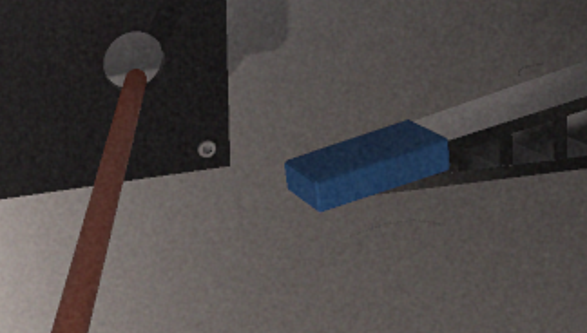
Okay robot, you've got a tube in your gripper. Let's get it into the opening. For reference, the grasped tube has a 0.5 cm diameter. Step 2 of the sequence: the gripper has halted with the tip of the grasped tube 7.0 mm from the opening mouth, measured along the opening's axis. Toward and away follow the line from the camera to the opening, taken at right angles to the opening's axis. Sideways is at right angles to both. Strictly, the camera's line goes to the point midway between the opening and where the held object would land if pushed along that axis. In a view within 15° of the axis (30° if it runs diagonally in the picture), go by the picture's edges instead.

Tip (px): (135, 79)
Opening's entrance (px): (133, 62)
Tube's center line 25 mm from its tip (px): (126, 113)
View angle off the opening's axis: 15.6 degrees
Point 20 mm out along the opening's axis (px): (143, 85)
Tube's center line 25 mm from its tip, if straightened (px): (148, 111)
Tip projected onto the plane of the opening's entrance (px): (132, 71)
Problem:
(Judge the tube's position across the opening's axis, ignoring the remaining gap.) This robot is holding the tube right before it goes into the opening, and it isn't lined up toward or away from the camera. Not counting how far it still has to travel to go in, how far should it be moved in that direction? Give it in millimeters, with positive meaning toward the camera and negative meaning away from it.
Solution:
+1.9 mm
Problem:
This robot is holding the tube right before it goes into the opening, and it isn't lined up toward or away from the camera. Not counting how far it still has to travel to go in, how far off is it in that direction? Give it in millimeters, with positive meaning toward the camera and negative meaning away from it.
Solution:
-1.9 mm
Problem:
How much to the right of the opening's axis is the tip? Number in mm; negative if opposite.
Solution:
-1.0
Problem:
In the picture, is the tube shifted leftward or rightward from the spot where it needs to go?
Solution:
It's shifted leftward.
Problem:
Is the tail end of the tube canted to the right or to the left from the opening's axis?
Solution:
Left
